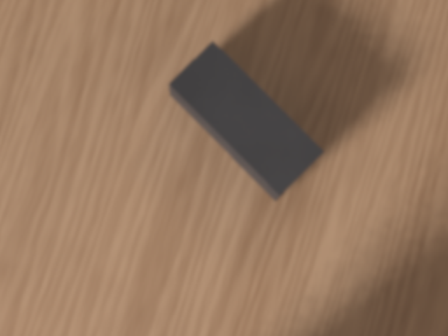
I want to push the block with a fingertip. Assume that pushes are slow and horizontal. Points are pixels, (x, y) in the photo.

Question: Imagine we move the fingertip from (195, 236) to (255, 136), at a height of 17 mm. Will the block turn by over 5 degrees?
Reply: Yes
